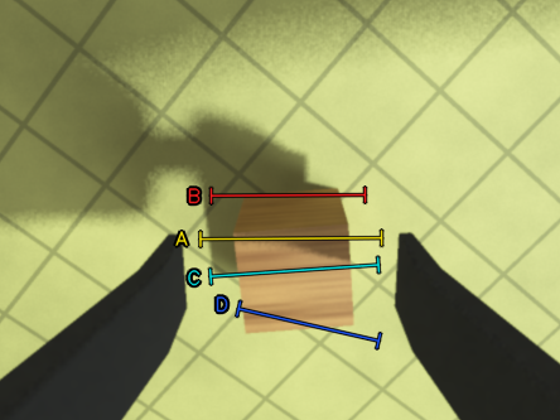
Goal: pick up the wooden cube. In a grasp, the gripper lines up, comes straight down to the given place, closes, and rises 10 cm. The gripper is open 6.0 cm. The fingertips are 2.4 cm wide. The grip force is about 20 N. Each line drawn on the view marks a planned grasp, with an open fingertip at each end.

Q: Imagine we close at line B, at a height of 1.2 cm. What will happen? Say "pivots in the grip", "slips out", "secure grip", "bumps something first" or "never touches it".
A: secure grip
